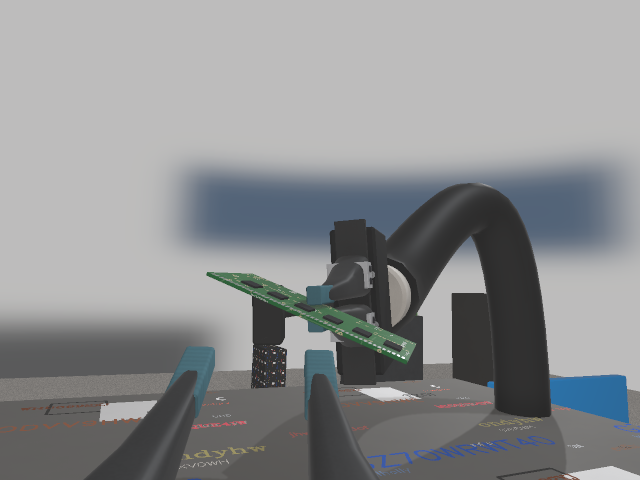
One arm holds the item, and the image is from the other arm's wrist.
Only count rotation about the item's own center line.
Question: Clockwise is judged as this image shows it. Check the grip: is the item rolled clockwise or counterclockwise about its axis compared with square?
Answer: Clockwise
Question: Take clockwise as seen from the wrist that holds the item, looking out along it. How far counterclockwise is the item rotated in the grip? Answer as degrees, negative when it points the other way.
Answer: 25
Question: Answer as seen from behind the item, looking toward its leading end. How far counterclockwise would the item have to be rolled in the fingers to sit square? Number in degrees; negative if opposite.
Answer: -25
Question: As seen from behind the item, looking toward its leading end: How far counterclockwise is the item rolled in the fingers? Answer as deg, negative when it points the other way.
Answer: 25
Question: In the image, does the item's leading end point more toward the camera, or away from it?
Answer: Toward
